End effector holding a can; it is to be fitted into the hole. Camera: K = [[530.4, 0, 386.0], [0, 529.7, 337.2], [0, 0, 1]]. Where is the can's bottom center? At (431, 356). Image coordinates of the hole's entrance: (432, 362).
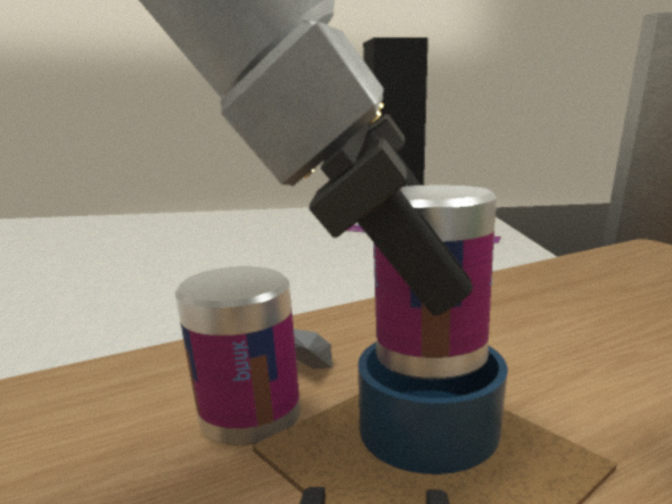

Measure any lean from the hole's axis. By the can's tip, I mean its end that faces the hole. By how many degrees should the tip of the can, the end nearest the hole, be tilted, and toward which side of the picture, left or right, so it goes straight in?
2° to the left
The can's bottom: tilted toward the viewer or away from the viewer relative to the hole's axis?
toward
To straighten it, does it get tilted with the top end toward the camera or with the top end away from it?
Top toward
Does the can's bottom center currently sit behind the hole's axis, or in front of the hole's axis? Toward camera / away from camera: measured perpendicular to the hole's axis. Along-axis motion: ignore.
behind
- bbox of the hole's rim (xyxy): [366, 334, 499, 397]
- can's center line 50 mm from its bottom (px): (433, 242)
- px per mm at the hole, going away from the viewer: 1.1
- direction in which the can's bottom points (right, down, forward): [0.02, 0.92, 0.38]
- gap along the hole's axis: 1.5 mm
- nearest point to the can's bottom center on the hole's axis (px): (432, 359)
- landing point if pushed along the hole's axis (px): (431, 359)
